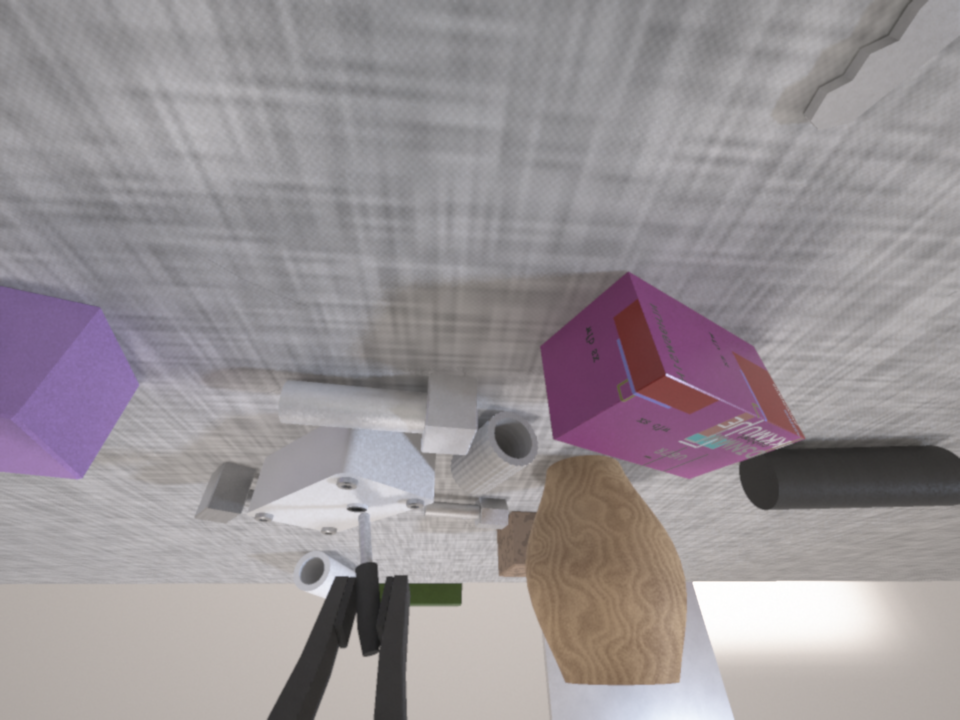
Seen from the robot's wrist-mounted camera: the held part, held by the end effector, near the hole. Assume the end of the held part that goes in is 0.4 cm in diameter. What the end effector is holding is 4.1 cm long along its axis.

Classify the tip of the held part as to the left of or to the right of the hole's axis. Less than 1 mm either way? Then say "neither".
right
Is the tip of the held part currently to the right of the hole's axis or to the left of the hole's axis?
right
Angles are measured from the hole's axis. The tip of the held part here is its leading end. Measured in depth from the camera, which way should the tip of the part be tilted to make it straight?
Toward the camera
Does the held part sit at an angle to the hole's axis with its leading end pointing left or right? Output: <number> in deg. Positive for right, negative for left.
-11
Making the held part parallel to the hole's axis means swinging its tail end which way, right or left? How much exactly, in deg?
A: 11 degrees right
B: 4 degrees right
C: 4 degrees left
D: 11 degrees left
D
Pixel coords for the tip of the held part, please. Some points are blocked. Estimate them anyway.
(363, 514)
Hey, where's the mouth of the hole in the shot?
(356, 509)
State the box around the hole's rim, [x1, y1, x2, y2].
[350, 507, 363, 511]
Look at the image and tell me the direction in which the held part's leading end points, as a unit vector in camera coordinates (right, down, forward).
[-0.26, -0.65, 0.71]
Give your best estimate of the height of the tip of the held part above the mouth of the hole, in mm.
2
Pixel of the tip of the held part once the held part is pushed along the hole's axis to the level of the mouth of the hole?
(364, 508)
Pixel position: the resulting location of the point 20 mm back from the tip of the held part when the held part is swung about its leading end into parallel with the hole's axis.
(353, 578)
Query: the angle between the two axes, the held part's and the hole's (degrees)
17
